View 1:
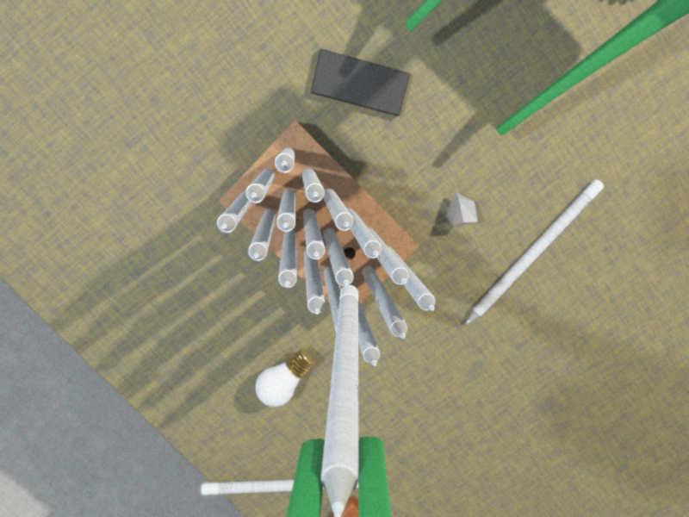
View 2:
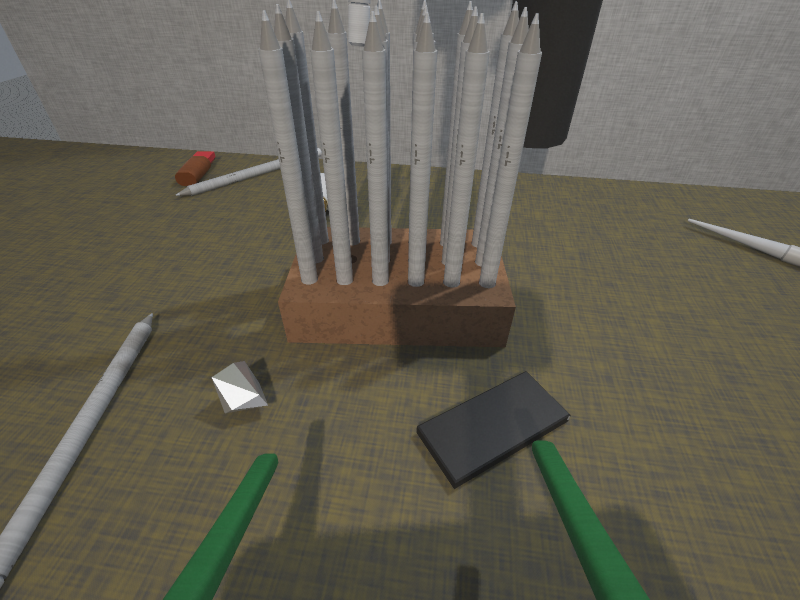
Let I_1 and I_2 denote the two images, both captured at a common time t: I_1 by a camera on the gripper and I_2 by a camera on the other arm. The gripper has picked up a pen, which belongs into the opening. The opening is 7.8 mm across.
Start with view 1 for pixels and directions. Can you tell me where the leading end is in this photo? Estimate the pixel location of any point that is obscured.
(349, 292)
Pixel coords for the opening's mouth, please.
(349, 253)
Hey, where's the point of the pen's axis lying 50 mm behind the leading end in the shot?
(346, 344)
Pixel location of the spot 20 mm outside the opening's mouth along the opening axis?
(352, 261)
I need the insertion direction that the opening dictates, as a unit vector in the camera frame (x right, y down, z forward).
[-0.08, -0.23, 0.97]
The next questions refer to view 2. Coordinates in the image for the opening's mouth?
(349, 259)
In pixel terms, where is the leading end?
(358, 45)
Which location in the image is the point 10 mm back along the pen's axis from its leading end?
(359, 10)
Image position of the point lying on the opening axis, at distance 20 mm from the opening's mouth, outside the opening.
(345, 222)
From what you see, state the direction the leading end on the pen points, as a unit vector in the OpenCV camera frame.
[-0.08, 0.82, 0.57]
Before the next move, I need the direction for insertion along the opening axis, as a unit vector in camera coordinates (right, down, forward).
[-0.01, 0.76, 0.65]
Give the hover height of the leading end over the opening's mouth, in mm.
88.7 mm
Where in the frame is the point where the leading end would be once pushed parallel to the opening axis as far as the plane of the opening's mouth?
(369, 255)
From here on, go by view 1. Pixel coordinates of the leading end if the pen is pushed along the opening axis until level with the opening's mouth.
(333, 247)
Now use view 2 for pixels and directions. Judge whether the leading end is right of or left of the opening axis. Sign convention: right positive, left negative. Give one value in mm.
9.8
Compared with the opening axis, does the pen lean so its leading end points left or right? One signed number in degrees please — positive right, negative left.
-5
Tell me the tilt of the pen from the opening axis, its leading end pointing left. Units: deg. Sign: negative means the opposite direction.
5
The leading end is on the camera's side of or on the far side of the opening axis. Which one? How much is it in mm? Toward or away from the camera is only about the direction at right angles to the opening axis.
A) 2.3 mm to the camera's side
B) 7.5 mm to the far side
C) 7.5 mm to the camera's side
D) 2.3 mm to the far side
D
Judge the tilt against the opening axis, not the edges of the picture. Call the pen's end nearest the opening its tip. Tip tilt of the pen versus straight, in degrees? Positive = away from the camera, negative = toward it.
-6°
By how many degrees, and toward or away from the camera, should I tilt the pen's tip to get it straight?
6 degrees, away from the camera.
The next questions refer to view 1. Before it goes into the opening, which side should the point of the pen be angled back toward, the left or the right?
It should be angled back toward the left.
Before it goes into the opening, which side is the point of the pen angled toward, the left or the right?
It's angled toward the right.
